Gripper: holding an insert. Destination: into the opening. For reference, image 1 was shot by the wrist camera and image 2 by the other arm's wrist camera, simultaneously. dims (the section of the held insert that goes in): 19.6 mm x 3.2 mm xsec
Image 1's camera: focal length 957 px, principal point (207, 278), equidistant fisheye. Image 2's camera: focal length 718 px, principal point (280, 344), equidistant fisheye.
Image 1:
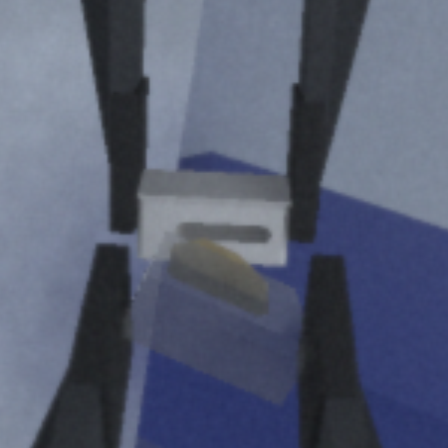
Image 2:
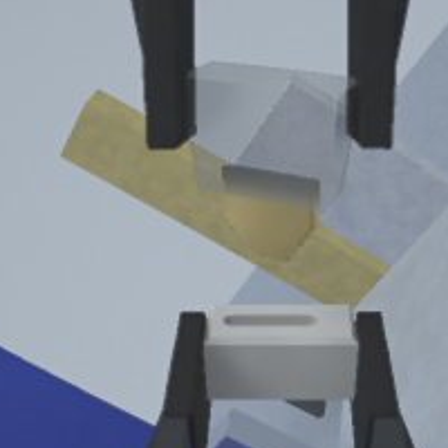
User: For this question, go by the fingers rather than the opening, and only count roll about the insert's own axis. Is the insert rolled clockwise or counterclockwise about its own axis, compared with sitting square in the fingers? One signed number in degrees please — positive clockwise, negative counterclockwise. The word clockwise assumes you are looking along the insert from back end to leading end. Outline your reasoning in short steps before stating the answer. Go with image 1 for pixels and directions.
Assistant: Across its leading end, its midline runs from (201, 240) to (240, 258)
Square in the fingers, that would run from (199, 248) to (242, 250)
So it's rolled about 24° clockwise
So: 24
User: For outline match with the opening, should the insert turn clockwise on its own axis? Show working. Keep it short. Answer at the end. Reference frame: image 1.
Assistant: Across its leading end, its midline runs from (201, 240) to (240, 258)
Matched to the opening, that would run from (199, 248) to (242, 250)
So it's rolled about 24° clockwise
So: no
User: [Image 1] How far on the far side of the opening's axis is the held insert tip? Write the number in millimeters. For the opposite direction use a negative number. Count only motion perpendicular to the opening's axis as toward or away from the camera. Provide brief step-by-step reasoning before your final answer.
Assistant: Image 1: leading end at (221, 249), opening at (223, 233)
Image 2: leading end at (270, 256), opening at (270, 320)
Let g be the gap along the axis, d the offset away from image 1's camera, and s the offset to the right in image 1
s ≈ -0.3 mm
In image 1 it looks 3.2 mm out along the axis: 0.43 g + 0.9 d = 3.2
In image 2 it looks 12.5 mm out along the axis: 0.84 g + 0.54 d + 0.01 s = 12.5
Solving: g = 18.2 mm, d = -5.1 mm
So: -5.1
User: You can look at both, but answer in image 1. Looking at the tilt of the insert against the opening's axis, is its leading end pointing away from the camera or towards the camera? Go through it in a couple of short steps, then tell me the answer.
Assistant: If it were straight, the insert would be seen about 26° from end-on
It's seen about 24° from end-on
Its back end leans 26 - 24 = 2° towards the camera, so its leading end points away from the camera
So: away
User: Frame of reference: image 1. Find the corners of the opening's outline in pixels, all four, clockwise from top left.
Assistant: (176, 221), (271, 226), (269, 244), (175, 239)
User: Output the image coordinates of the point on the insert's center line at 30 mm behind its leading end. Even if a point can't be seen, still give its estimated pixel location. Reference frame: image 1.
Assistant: (217, 323)
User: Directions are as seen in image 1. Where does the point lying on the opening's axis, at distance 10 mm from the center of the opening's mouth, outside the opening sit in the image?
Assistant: (222, 254)
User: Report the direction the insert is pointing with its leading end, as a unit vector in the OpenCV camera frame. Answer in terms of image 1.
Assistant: [0.03, -0.44, 0.90]
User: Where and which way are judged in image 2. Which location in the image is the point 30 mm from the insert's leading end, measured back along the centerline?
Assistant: (269, 111)
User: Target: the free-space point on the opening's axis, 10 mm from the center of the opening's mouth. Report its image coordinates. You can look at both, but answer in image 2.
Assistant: (269, 280)
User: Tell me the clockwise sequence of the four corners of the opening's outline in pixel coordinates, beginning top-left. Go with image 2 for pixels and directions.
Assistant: (224, 315), (316, 315), (317, 325), (222, 325)
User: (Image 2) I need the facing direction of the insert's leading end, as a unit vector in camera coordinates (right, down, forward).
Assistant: [0.00, 0.79, 0.61]
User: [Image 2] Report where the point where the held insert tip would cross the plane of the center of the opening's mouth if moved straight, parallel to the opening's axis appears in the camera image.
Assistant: (271, 333)
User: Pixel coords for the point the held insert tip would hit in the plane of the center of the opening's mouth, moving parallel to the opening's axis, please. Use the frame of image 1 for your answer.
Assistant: (222, 210)
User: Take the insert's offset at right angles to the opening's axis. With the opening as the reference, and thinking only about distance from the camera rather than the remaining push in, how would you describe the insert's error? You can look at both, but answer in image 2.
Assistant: Closer to the camera than the target
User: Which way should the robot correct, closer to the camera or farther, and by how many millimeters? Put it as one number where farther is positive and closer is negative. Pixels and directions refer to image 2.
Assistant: +5.2 mm
